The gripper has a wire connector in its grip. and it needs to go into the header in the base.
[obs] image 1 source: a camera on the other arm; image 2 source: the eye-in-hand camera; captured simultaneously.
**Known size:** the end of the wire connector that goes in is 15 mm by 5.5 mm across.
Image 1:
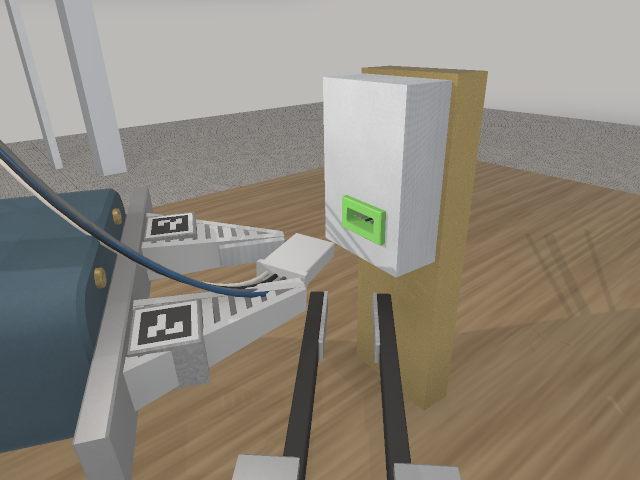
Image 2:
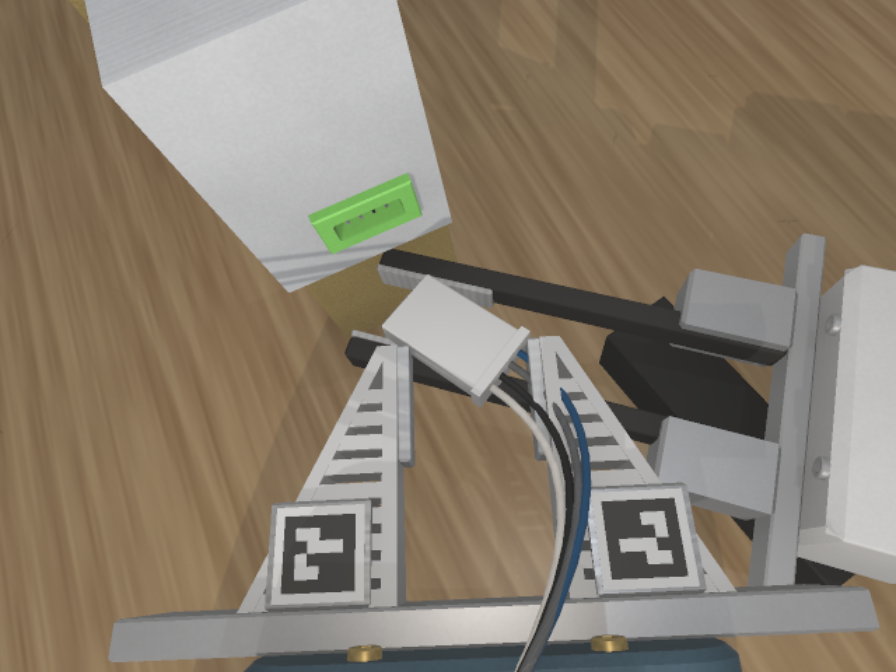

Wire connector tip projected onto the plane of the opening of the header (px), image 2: (374, 230)

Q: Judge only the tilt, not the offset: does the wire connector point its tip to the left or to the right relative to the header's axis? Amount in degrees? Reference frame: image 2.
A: 31 degrees left

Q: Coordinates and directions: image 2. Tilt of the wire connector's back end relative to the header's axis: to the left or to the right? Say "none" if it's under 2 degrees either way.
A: Right
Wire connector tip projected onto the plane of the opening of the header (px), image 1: (359, 230)
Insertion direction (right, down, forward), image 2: [-0.37, -0.84, 0.40]
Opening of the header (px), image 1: (359, 220)
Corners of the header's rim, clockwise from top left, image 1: (346, 206), (373, 219), (373, 234), (346, 221)
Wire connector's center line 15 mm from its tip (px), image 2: (464, 342)
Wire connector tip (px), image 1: (314, 244)
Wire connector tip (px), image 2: (406, 305)

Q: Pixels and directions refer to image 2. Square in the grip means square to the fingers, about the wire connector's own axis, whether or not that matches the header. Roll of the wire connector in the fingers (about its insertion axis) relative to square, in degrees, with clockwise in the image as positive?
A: -3°
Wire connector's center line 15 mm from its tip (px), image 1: (295, 263)
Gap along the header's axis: 20.1 mm
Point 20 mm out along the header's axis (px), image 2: (401, 296)
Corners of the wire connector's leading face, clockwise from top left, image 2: (427, 272), (430, 286), (385, 337), (380, 325)

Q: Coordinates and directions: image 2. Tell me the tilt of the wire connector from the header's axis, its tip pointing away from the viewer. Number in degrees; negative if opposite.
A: 1

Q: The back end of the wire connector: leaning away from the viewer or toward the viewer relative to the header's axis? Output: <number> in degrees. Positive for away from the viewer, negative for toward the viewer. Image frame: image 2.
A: -1
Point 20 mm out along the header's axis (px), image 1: (314, 233)

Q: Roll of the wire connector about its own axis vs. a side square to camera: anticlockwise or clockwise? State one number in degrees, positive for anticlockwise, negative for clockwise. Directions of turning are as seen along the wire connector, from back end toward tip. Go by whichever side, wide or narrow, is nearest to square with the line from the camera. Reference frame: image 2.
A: -19
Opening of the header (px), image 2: (370, 220)

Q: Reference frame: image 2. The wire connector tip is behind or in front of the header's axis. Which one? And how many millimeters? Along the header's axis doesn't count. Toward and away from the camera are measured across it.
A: 4.1 mm behind

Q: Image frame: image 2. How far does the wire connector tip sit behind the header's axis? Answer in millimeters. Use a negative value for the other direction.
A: 4.1

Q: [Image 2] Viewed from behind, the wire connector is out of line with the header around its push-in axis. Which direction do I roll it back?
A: Counterclockwise

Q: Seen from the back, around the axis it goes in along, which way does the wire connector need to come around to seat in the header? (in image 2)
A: Counterclockwise

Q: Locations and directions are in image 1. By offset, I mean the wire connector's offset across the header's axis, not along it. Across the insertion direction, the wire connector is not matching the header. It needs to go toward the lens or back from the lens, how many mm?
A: Toward the lens, 2.0 mm.

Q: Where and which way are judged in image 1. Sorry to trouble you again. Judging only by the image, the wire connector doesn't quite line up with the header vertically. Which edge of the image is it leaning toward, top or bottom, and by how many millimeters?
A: Bottom, 3.6 mm

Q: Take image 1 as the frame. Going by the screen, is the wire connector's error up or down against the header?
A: The error is down on the screen.

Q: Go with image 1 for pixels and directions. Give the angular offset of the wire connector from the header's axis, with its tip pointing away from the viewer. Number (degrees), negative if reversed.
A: 28
